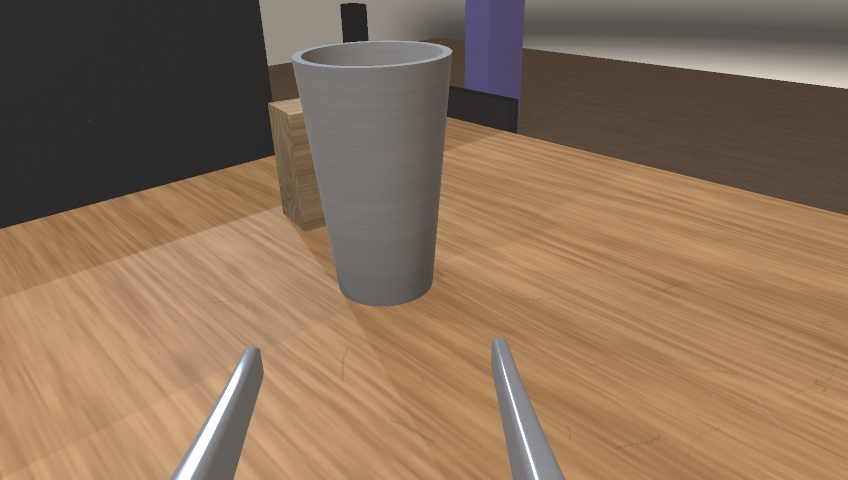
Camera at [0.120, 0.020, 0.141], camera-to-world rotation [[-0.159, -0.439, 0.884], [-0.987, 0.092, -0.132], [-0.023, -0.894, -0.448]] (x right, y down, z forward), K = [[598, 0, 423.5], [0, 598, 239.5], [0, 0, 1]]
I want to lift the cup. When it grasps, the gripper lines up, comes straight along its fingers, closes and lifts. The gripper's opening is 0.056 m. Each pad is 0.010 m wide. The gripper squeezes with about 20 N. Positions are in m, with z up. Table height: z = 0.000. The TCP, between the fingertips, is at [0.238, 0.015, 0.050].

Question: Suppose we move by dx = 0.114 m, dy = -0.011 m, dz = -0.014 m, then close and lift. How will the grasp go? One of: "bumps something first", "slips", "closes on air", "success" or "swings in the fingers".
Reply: success
